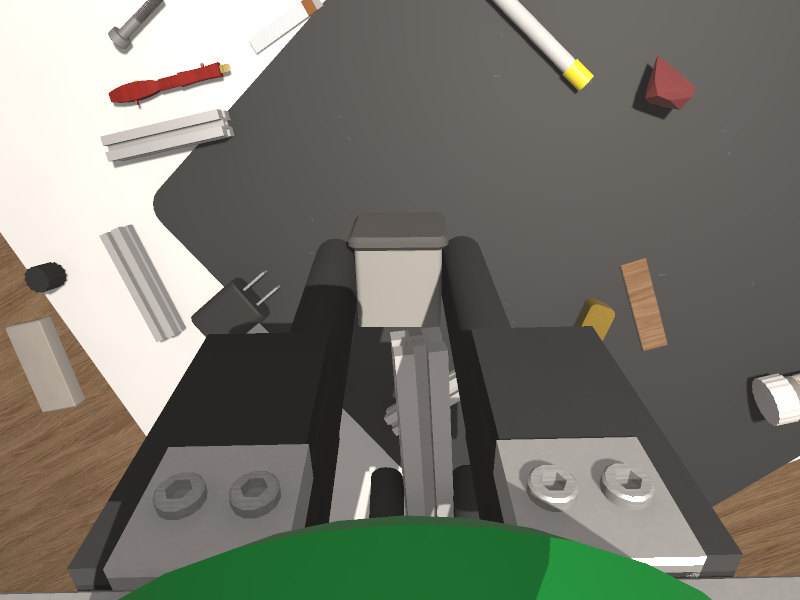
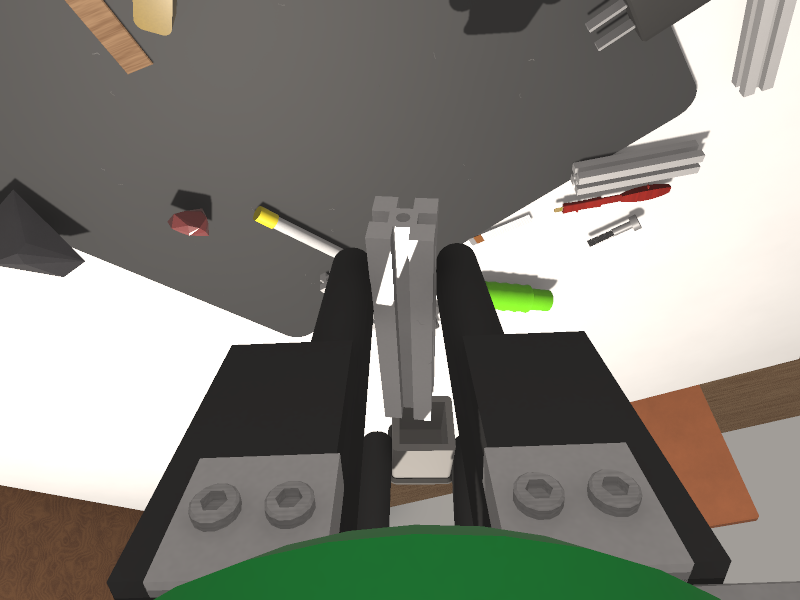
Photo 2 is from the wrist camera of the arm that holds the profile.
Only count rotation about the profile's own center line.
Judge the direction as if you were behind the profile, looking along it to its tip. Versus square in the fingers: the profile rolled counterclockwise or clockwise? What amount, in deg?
clockwise, 8 deg
